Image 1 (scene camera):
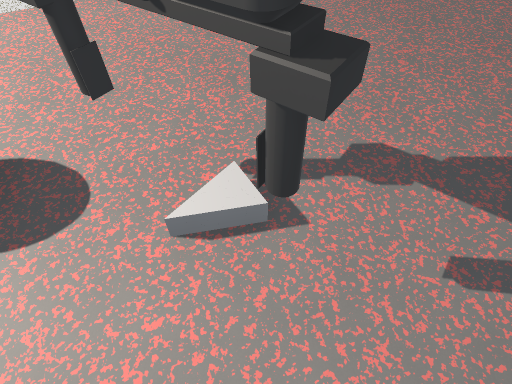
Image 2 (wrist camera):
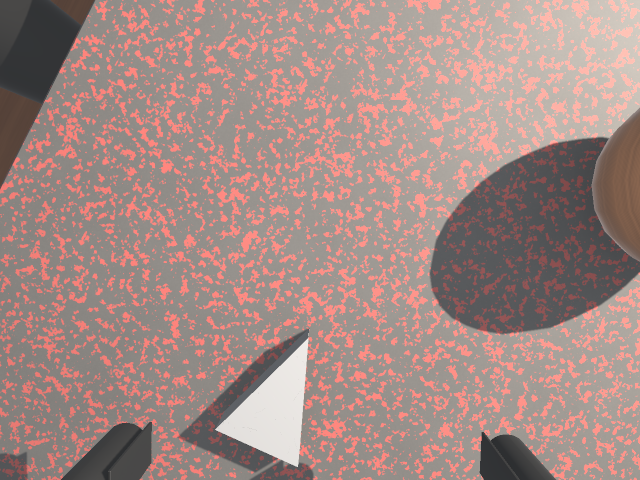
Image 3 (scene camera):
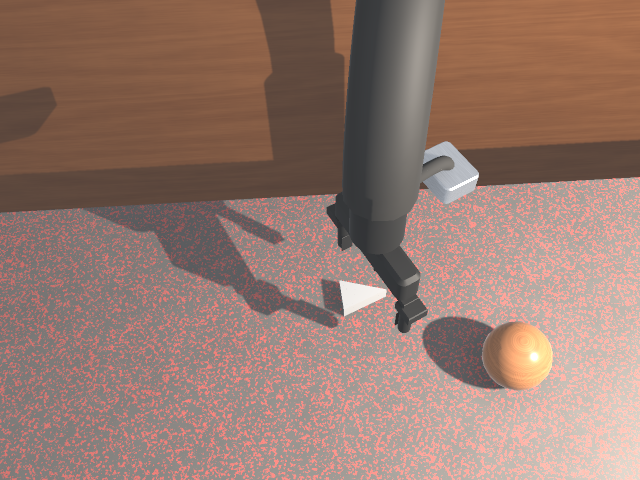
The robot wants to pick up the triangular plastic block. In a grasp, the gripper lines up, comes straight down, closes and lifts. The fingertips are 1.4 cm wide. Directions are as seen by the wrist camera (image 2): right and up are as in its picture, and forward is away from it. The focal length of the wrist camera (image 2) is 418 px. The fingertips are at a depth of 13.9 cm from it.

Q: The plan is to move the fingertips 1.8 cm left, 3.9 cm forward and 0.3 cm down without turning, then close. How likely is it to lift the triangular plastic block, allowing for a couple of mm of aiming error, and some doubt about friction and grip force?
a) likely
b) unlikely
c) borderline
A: b

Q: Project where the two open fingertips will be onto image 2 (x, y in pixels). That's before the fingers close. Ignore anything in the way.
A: (146, 404) and (402, 412)

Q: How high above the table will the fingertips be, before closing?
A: 2.1 cm

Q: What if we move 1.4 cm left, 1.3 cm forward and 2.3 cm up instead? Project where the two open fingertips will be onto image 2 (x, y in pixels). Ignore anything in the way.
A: (127, 362) and (427, 371)

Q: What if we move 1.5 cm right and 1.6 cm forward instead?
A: (210, 421) and (504, 430)
